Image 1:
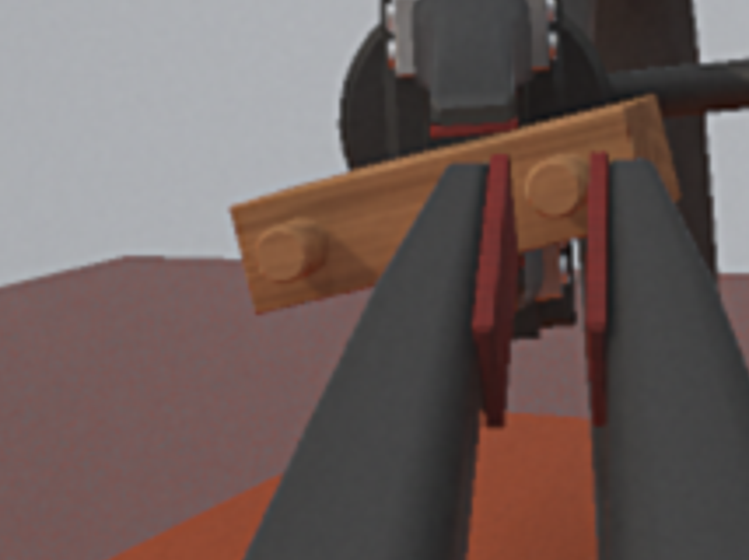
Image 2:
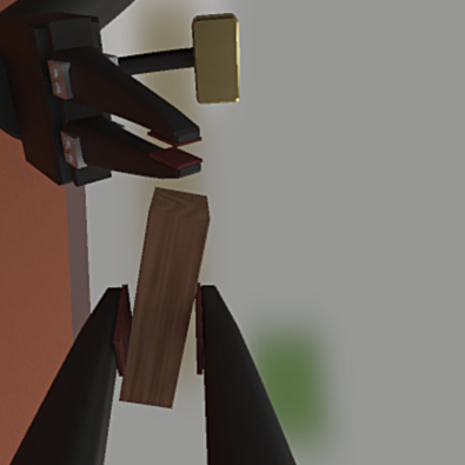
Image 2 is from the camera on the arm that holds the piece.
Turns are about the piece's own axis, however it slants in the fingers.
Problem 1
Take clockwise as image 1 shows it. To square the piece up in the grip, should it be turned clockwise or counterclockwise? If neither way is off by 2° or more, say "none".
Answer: Clockwise
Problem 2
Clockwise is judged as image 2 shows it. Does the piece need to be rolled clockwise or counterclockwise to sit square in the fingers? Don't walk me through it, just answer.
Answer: Counterclockwise
